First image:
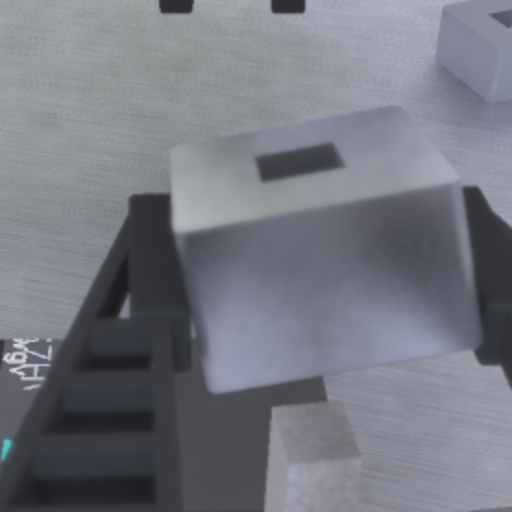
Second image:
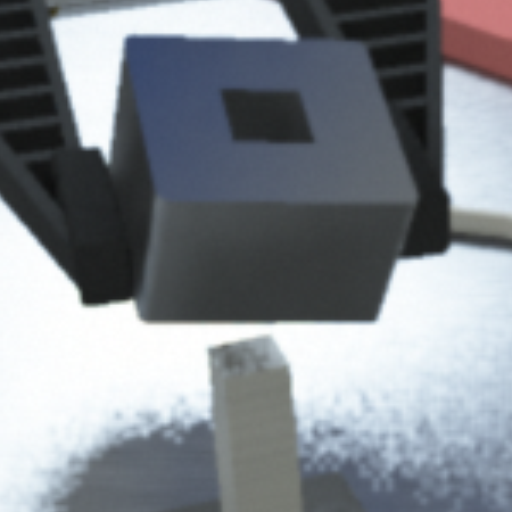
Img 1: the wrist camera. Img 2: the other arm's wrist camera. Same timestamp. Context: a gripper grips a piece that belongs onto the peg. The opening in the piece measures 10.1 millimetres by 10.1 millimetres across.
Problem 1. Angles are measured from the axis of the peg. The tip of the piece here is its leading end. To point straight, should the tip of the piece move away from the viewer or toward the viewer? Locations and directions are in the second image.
toward
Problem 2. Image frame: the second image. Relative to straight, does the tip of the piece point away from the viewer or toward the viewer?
away
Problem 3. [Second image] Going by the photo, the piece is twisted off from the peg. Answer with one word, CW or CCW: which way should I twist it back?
CCW
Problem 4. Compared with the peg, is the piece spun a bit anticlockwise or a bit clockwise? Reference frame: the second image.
clockwise
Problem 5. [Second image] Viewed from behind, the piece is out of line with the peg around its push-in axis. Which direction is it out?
Clockwise
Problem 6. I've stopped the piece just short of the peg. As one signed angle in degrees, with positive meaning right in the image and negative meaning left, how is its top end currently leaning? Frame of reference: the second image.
13°
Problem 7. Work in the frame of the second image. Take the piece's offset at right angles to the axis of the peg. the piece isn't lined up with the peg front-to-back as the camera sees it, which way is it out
forward, toward the camera
